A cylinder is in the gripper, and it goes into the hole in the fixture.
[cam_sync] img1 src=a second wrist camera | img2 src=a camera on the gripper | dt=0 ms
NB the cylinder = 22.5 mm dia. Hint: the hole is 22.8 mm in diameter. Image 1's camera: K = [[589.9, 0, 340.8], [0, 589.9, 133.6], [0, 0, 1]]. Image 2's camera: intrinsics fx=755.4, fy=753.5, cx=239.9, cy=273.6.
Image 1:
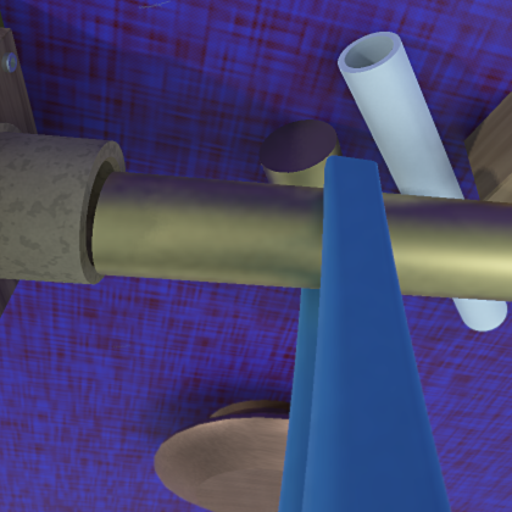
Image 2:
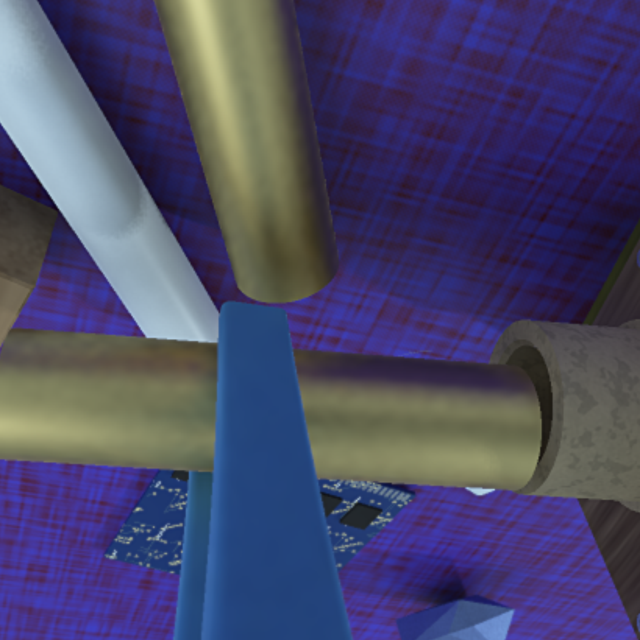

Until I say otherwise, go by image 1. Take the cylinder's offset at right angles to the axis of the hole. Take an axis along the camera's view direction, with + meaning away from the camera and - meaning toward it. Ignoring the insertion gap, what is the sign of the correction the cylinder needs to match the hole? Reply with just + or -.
+
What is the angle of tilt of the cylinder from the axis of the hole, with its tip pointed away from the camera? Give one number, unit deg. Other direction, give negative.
0
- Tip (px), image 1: [109, 222]
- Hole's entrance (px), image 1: [105, 211]
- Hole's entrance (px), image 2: [519, 405]
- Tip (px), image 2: [511, 426]
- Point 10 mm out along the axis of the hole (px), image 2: [467, 401]
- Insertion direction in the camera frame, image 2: [0.99, 0.08, 0.09]
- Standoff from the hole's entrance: 2 mm
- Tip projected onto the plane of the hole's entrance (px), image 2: [523, 427]
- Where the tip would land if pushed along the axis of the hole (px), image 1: [98, 221]
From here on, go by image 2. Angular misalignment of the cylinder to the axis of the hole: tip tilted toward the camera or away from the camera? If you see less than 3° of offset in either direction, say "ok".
ok
